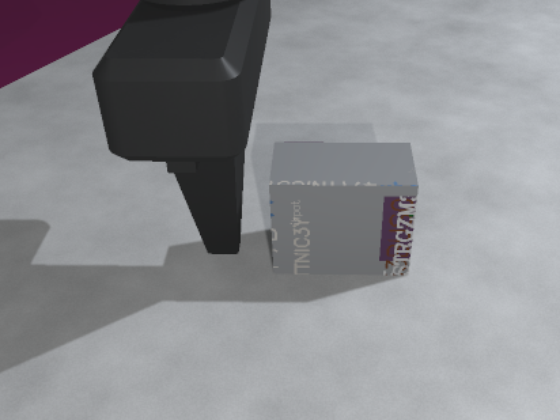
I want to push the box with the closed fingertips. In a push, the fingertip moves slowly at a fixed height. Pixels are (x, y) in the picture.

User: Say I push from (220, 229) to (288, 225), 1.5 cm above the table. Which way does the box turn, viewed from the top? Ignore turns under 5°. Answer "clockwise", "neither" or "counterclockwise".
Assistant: neither
